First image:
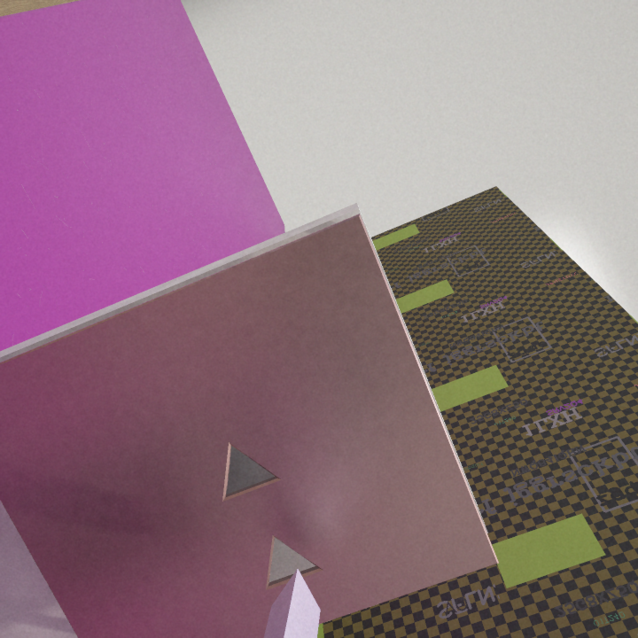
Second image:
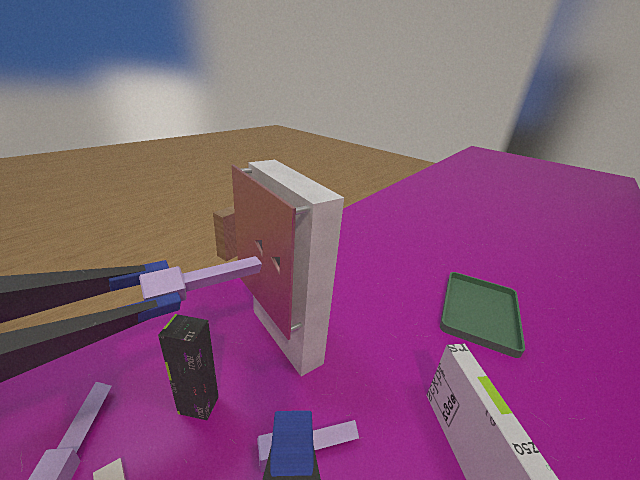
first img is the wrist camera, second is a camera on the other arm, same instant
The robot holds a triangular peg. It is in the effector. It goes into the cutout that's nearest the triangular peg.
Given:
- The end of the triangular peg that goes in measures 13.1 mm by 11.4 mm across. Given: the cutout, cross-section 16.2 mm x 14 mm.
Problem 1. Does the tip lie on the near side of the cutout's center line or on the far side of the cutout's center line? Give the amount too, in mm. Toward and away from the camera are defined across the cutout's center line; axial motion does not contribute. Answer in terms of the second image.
near side, 3 mm
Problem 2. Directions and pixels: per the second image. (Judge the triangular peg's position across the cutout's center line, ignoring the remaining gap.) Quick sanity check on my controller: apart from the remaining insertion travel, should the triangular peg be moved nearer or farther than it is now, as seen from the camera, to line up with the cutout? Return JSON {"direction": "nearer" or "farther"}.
{"direction": "farther"}
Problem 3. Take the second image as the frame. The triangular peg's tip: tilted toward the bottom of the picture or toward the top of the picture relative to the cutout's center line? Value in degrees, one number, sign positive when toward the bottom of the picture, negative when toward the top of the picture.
2.7
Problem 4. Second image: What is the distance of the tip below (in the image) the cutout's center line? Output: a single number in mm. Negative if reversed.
-3
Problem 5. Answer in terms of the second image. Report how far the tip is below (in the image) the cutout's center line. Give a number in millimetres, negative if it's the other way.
-3
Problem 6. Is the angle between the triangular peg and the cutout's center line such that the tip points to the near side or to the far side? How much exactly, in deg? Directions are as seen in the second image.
near side, 4.0°
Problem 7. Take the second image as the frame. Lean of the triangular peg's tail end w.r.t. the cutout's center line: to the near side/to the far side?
far side
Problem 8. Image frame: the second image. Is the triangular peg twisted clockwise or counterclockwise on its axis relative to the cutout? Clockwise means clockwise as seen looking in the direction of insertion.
clockwise
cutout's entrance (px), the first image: [287, 565]
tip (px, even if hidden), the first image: [296, 593]
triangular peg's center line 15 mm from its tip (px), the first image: [290, 627]
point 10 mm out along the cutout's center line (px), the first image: [284, 586]
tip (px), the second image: [259, 263]
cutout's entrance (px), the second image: [276, 262]
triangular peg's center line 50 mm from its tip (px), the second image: [192, 280]
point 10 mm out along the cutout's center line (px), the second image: [265, 266]
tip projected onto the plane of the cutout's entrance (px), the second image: [276, 258]
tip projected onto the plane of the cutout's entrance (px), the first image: [300, 561]
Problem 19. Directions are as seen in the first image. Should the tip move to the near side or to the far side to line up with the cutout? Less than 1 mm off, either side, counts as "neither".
far side
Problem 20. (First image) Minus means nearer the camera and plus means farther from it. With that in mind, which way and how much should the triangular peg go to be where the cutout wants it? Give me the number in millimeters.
+2 mm
